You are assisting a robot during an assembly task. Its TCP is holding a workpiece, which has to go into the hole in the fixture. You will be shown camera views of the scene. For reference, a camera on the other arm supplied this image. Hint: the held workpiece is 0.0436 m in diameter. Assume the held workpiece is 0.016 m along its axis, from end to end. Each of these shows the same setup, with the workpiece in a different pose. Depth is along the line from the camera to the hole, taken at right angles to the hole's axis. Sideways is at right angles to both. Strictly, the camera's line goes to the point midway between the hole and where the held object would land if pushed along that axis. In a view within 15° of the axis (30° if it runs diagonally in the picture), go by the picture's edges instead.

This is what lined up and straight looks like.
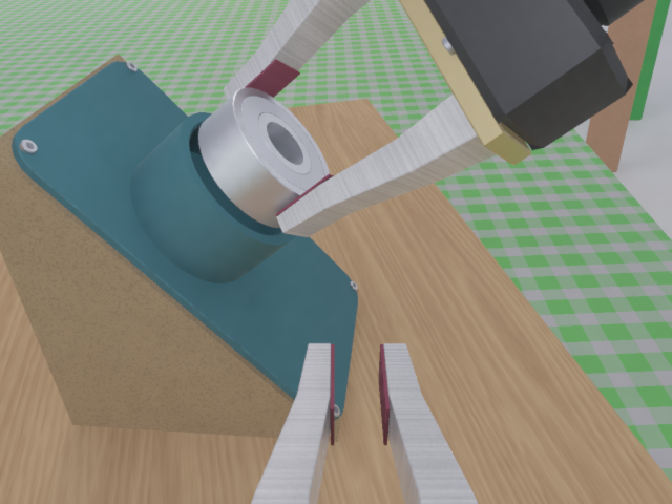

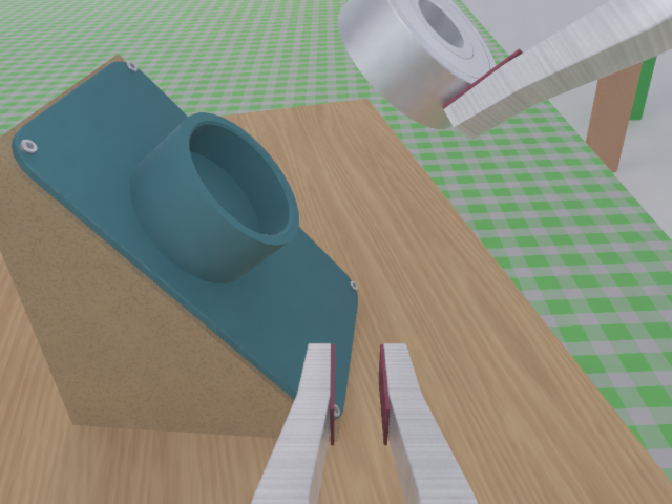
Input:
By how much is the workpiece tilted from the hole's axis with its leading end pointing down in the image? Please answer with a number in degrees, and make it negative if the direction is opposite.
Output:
6
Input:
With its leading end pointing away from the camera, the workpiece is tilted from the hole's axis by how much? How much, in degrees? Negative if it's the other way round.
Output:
10
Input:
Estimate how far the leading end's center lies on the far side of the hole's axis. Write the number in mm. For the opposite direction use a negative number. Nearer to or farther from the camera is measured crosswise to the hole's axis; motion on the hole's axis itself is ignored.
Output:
-7.5
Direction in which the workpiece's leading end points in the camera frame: [-0.61, 0.51, 0.61]

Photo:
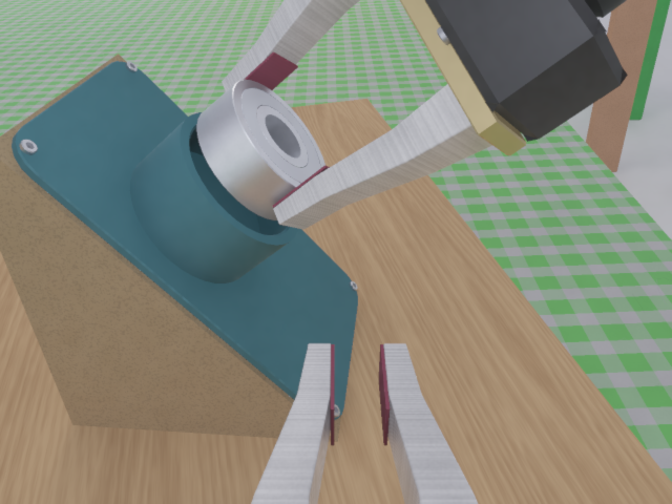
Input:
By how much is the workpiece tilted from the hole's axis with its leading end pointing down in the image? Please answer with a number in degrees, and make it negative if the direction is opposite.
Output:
-2
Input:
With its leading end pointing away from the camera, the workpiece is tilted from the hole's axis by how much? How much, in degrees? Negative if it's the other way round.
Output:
-1
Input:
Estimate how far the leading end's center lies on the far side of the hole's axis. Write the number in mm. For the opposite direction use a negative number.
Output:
1.7
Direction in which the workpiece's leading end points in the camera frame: [-0.76, 0.49, 0.43]

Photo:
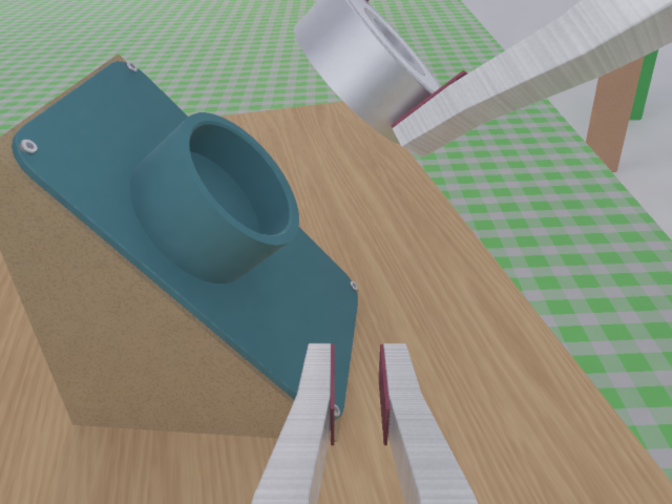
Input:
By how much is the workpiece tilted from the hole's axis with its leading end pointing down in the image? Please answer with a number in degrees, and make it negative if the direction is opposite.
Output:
5
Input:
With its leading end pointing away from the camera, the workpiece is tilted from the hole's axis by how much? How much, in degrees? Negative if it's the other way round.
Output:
-4
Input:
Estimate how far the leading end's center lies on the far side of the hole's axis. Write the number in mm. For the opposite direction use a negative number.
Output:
-12.2
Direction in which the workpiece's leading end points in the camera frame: [-0.70, 0.60, 0.39]

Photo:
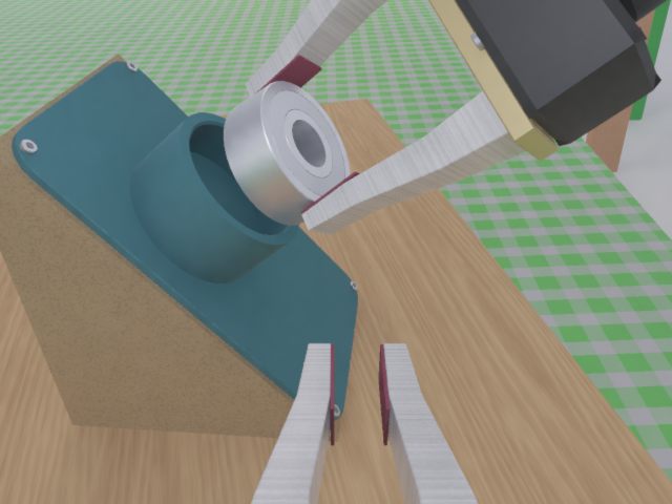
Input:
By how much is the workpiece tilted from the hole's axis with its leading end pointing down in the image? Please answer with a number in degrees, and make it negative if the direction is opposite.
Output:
-8
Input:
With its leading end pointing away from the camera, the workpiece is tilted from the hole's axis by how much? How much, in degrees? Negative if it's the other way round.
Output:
8
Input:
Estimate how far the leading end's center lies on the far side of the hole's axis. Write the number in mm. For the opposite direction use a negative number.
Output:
4.0
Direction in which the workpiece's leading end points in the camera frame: [-0.78, 0.33, 0.52]

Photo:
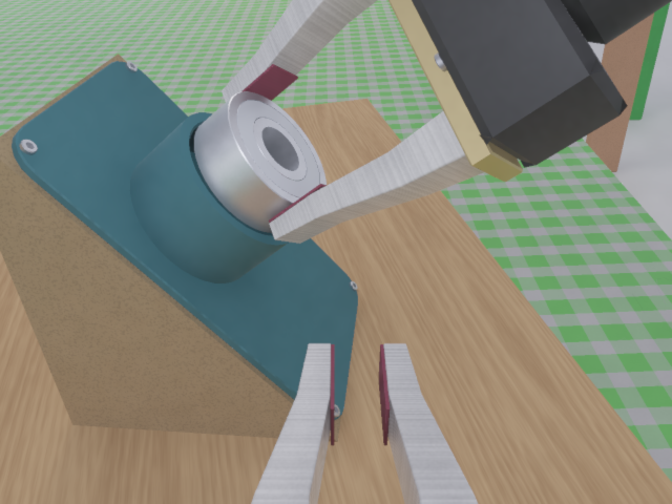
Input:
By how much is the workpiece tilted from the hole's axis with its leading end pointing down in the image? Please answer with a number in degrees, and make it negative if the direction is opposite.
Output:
-1
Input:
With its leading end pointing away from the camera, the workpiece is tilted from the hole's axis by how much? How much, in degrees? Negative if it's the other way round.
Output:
3
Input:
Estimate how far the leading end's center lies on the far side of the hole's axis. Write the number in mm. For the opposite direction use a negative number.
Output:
0.0
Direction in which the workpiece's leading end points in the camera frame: [-0.74, 0.47, 0.48]

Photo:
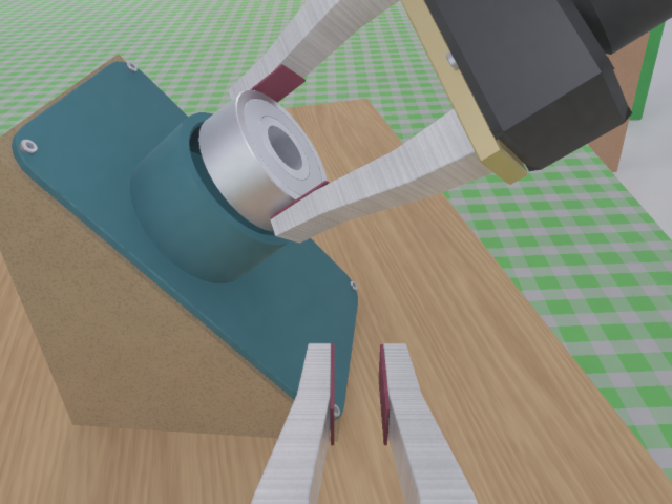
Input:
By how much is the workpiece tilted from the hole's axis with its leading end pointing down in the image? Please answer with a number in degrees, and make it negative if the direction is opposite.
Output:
-3
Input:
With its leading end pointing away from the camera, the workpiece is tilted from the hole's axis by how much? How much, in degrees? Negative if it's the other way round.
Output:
0
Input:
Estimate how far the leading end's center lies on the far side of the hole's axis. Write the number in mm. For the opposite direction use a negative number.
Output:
-0.1
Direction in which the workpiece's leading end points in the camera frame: [-0.78, 0.46, 0.42]

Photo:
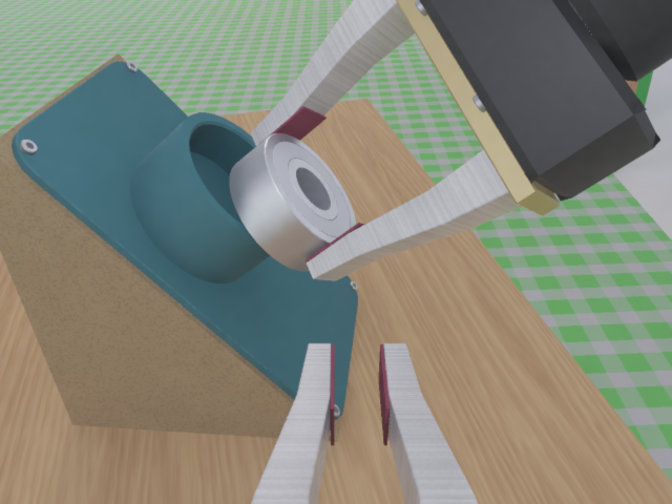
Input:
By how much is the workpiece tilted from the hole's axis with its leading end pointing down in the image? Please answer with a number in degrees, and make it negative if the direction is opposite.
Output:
-1
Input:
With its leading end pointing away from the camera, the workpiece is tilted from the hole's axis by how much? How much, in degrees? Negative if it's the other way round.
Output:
0
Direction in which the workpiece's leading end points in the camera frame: [-0.75, 0.50, 0.44]
